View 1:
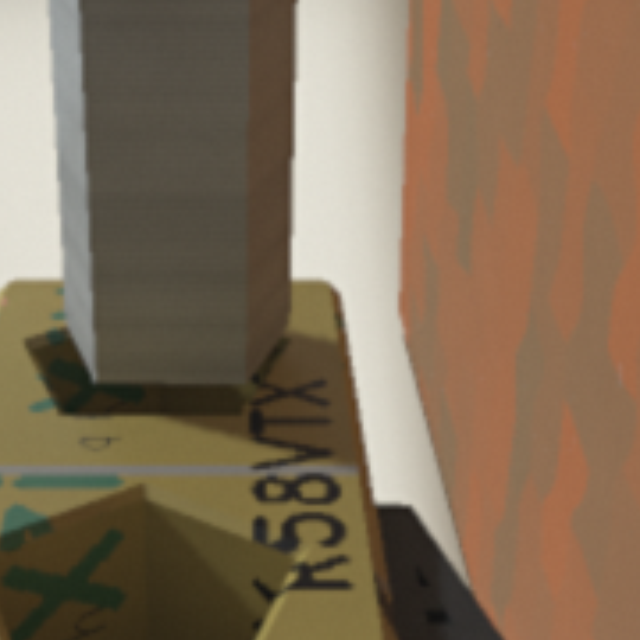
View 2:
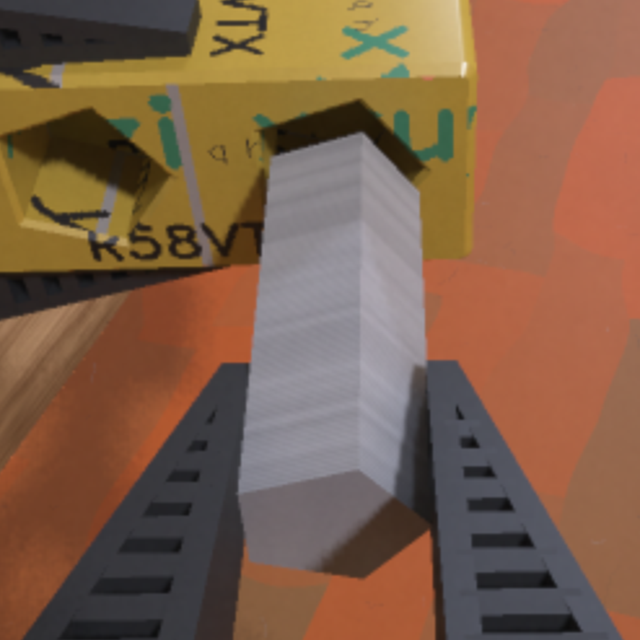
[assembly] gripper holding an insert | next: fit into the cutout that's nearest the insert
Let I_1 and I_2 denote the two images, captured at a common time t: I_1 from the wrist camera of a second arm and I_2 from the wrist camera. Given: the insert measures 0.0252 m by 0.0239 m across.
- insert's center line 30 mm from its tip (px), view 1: [171, 67]
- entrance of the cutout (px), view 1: [155, 358]
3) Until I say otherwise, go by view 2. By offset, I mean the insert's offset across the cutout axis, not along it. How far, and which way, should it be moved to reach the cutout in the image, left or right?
0.7 mm left
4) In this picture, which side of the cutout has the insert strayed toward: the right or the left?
It has strayed toward the right.
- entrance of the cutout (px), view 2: [335, 173]
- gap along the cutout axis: 2.3 mm
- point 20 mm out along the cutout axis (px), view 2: [332, 257]
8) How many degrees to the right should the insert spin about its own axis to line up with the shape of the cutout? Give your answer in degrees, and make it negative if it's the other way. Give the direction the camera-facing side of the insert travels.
-1
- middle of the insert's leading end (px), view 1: [175, 338]
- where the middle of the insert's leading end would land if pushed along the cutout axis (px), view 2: [339, 184]
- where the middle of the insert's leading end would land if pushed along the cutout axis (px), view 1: [176, 356]
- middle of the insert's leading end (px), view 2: [339, 193]
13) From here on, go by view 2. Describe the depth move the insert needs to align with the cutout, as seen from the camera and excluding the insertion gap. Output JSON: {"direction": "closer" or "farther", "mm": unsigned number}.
{"direction": "closer", "mm": 2.2}
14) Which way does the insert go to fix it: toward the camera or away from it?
Toward the camera, 2.2 mm.
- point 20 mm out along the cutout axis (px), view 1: [151, 185]
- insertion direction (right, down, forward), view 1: [0.00, 0.88, 0.48]
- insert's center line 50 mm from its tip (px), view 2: [331, 436]
